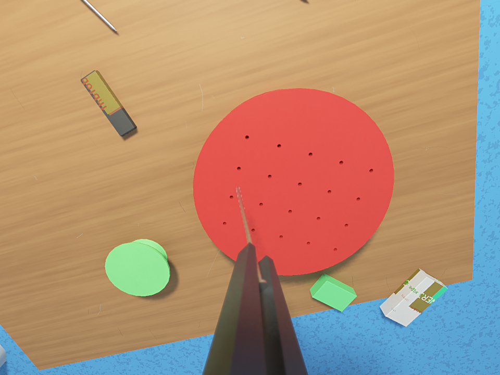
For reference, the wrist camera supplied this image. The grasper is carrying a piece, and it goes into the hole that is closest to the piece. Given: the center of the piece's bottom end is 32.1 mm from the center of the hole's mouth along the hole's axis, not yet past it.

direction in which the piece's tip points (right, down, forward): [-0.15, -0.46, 0.87]
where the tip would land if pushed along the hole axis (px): (239, 170)
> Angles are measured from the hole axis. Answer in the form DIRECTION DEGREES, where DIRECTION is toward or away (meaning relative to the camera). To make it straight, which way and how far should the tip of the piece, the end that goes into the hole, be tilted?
away 6
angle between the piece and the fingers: 11°
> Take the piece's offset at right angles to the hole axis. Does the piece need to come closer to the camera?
Yes.
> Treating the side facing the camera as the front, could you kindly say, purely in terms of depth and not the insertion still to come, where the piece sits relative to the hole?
Behind it
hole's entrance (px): (238, 168)
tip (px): (237, 185)
